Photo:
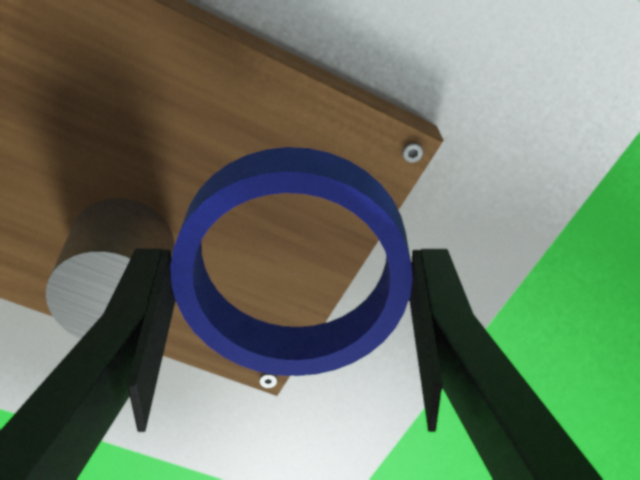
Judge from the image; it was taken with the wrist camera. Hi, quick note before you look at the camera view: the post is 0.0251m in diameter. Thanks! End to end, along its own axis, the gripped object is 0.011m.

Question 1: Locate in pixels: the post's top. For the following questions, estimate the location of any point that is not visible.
(104, 300)
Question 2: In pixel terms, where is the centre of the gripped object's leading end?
(294, 251)
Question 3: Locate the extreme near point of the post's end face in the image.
(108, 252)
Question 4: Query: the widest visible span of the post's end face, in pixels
118
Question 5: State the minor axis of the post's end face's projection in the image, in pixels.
92
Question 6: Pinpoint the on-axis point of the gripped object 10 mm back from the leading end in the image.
(291, 278)
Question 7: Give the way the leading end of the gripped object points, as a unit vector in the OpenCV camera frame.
[0.02, -0.49, 0.87]
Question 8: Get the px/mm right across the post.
4.7
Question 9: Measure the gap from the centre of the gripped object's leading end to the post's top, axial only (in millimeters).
9.3
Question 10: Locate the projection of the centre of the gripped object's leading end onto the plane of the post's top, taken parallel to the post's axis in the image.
(292, 227)
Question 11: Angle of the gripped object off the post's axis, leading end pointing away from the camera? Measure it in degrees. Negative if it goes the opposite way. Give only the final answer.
1
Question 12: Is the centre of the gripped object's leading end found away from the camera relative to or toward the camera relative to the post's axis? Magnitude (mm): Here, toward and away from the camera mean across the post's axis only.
25.2 mm toward
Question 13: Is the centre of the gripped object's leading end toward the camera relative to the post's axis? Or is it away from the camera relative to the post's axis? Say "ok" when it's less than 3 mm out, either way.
Toward
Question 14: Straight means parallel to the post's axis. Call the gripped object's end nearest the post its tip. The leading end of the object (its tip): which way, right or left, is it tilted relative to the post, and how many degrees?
Right, 4°
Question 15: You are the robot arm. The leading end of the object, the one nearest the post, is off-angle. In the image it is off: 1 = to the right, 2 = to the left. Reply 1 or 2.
1
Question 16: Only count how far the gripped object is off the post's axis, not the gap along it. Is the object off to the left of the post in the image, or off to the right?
It's off to the right.
